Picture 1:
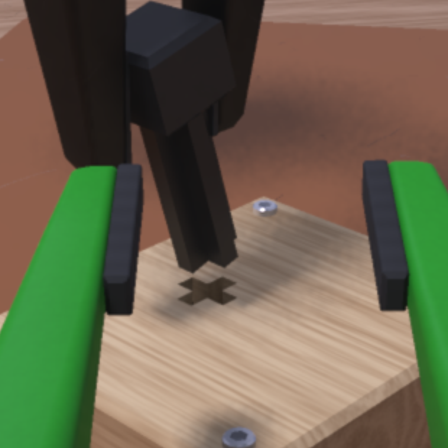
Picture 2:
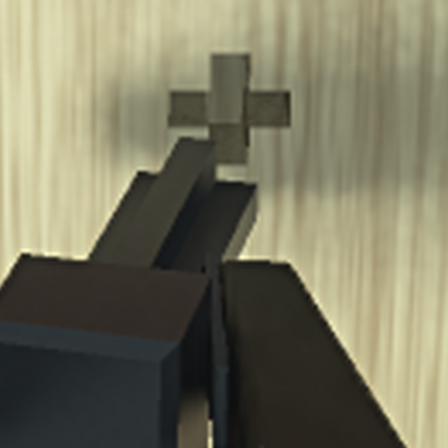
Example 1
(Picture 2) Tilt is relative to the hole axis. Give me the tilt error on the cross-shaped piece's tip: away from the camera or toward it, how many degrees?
Away from the camera, 2.1°
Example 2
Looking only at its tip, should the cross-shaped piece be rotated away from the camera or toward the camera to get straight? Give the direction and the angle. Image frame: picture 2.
Toward the camera, 2.1°
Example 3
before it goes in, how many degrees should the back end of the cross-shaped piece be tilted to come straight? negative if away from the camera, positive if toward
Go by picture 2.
-2.1°
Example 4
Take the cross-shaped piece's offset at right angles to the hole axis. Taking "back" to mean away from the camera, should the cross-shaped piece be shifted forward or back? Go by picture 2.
forward
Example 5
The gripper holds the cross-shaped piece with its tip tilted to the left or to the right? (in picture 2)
The tip is tilted to the right.
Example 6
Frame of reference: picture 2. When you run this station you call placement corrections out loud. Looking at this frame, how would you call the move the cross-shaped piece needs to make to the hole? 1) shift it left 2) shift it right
2
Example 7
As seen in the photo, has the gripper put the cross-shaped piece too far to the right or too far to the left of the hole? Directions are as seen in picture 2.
It has put it too far to the left.
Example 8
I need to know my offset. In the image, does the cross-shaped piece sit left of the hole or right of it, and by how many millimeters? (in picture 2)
Left of it, 3.2 mm
